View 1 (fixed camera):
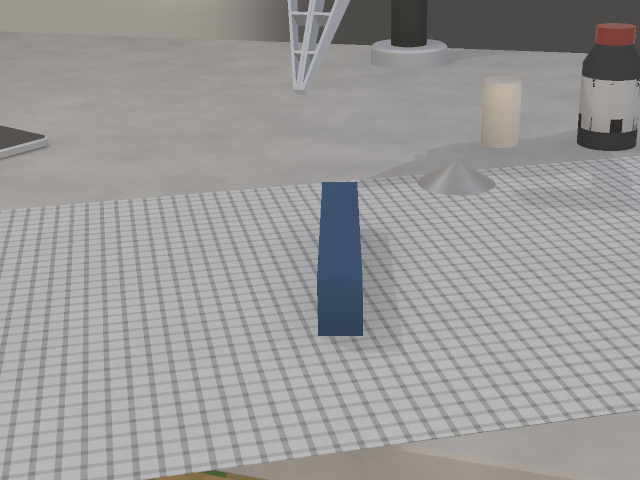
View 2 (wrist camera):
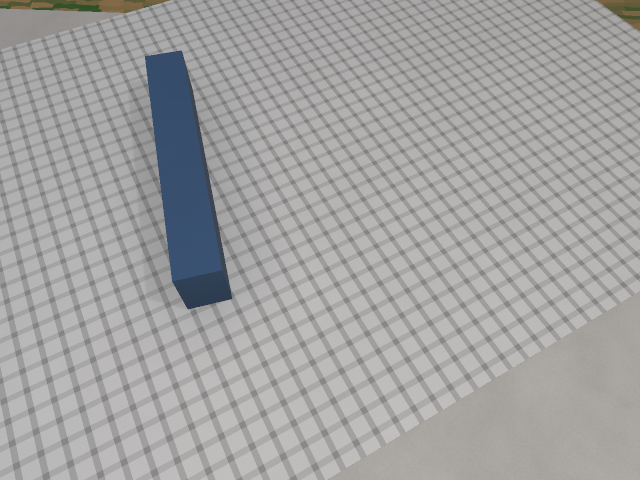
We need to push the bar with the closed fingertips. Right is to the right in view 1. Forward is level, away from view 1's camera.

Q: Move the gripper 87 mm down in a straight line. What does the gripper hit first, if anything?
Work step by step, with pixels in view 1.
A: Path of the gripper's tip: [300, 92] to [303, 206]
Height above the table: 66 mm to -20 mm
After 64 mm, a finger hits the table at [303, 179].
Answer: The table
